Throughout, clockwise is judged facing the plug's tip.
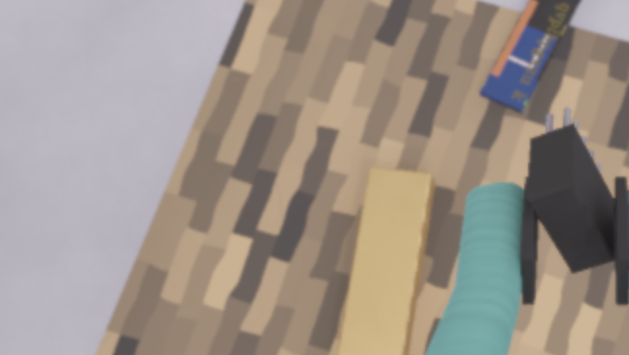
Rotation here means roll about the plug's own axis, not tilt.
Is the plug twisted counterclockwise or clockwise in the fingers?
clockwise
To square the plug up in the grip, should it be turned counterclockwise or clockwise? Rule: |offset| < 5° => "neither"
counterclockwise
